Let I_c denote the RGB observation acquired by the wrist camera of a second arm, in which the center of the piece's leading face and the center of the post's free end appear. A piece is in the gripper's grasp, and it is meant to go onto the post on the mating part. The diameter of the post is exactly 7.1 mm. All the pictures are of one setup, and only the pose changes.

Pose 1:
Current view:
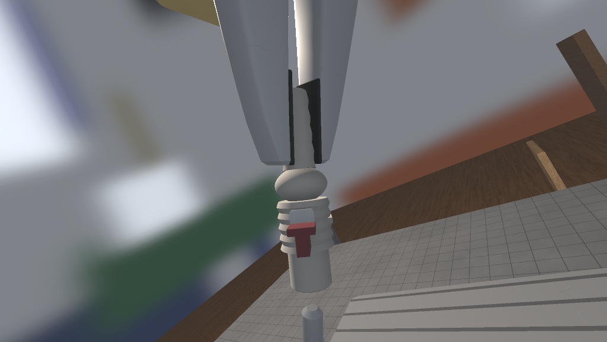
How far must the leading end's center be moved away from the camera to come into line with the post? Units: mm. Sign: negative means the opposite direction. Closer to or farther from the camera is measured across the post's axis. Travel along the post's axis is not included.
0.0
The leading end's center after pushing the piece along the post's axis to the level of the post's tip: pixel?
(312, 307)
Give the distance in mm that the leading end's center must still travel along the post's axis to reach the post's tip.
8.3 mm

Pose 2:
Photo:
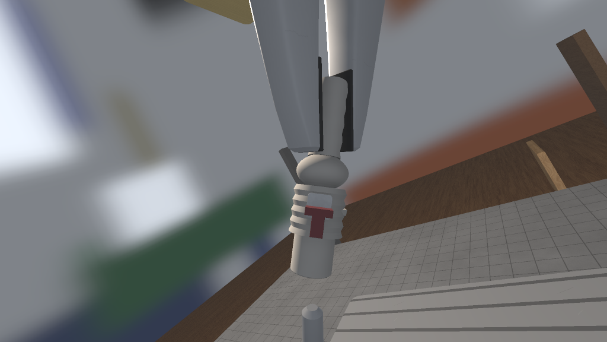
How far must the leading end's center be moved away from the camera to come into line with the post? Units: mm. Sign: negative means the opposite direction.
0.2
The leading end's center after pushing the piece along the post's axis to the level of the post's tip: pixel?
(311, 307)
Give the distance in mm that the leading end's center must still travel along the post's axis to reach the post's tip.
12.7 mm

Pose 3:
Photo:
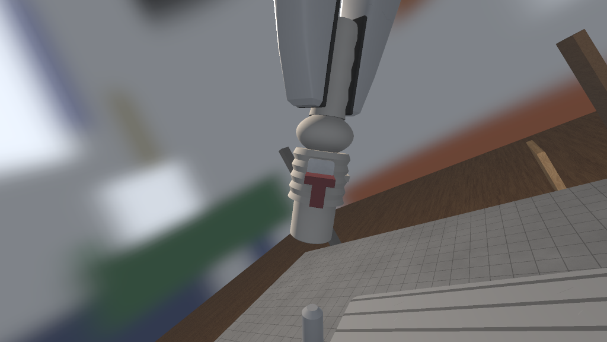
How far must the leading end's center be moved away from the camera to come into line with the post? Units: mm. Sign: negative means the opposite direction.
0.0
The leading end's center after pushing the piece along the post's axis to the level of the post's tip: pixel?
(312, 307)
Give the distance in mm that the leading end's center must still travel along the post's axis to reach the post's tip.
24.6 mm

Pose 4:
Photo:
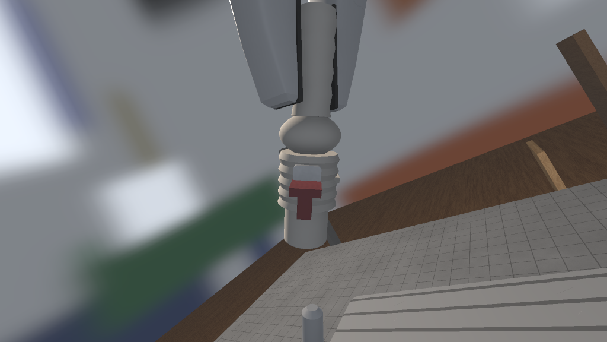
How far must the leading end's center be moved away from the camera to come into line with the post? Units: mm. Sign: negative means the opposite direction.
1.6
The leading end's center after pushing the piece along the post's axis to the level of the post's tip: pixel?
(307, 310)
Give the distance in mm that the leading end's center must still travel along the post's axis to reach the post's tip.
24.2 mm

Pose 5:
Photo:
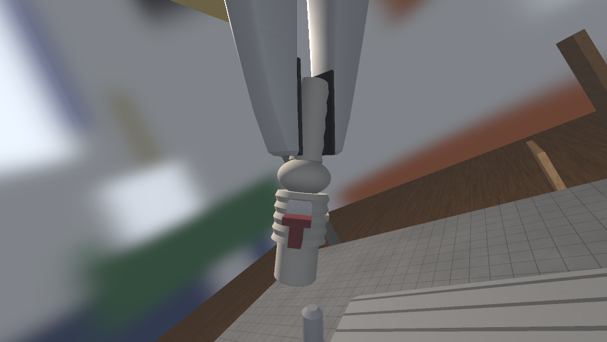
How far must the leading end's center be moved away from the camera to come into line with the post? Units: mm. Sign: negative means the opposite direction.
1.0
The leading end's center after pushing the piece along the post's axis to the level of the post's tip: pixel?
(295, 309)
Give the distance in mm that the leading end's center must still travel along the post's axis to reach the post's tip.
11.2 mm

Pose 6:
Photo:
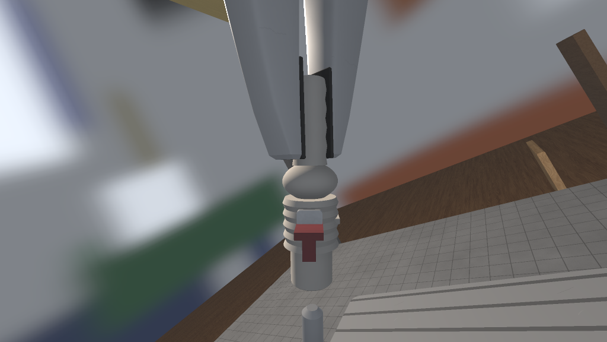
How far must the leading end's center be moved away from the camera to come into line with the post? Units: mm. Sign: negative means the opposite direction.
0.0
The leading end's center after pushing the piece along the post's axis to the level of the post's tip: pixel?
(312, 307)
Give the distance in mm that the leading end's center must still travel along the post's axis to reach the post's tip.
9.6 mm

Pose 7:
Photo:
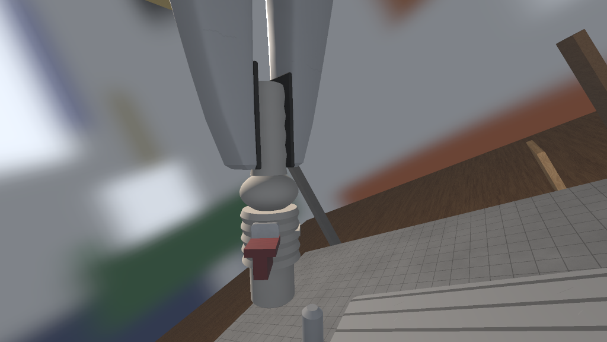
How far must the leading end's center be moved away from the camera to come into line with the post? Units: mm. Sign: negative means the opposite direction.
3.2
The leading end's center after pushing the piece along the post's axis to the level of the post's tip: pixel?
(273, 316)
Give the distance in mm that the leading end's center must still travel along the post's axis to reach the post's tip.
7.1 mm

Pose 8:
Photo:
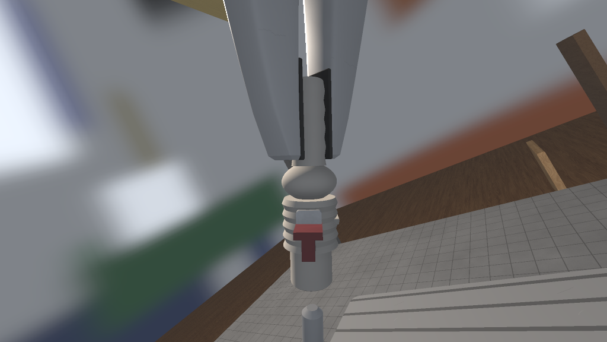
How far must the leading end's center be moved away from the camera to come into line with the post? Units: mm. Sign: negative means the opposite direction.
0.0
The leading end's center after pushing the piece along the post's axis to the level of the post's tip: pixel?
(312, 307)
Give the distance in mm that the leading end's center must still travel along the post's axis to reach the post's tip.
9.4 mm
